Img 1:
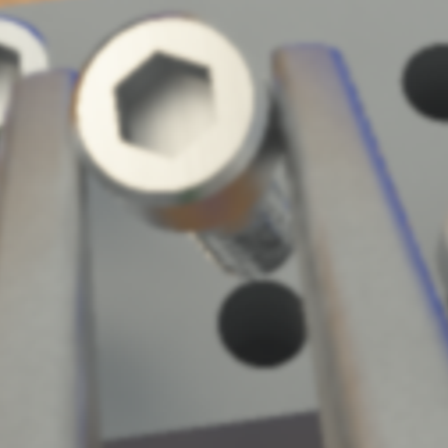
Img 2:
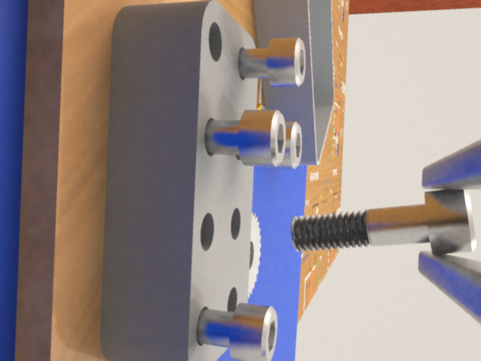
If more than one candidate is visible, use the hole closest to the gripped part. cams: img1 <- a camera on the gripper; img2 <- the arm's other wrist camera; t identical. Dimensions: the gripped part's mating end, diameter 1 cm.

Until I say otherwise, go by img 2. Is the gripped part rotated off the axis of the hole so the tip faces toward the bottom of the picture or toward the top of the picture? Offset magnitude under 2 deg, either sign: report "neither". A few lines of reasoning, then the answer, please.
Tip at [295, 234]
30 mm back along its center line: [410, 224]
If it were straight, that would be at [411, 243]
The difference has a component of 18.2 px toward the top of the picture
At about 3.97 px/mm, that's 18.2 / 3.97 = 4.6 mm
Its back end leans asin(4.6 / 30) = 9° that way, so its tip points toward the bottom of the picture
So: down
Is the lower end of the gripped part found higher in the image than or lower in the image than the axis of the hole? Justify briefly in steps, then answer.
Tip at [295, 234], hole at [207, 231]
Gap along the axis ≈ 25.2 mm
Pushed straight in, it lands at [209, 227]
Its miss has a component of 4.6 px toward the top of the picture
Scale that way ≈ 3.5 px/mm
Offset = 4.6 / 3.5 = 1.3 mm
So: higher
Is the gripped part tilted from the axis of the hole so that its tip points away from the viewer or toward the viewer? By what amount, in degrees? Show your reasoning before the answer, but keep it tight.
If it were straight, the gripped part would be seen about 80° from end-on
It's seen about 72° from end-on
Its back end leans 80 - 72 = 8° toward the viewer, so its tip points away from the viewer
So: 8 deg away
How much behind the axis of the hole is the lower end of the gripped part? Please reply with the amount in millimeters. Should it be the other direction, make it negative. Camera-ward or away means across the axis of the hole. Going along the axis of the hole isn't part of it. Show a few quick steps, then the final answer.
Img 2: tip at [295, 234], hole at [207, 231]
Img 1: tip at [251, 232], hole at [263, 323]
Let g be the gap along the axis, d the offset away from img 2's camera, and s the offset downward in img 2
s ≈ -1.3 mm
In img 2 it looks 24.2 mm out along the axis: 0.94 g + 0.35 d = 24.2
In img 1 it looks 9.1 mm out along the axis: 0.3 g + 0.95 d + 0.05 s = 9.1
Solving: g = 25.1 mm, d = 1.7 mm
So: +1.7
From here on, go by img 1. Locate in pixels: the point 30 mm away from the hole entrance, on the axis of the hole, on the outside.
[265, 230]
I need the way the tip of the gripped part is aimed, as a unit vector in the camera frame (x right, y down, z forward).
[0.23, 0.28, 0.93]
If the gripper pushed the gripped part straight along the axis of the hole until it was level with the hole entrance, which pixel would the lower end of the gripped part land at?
[251, 309]
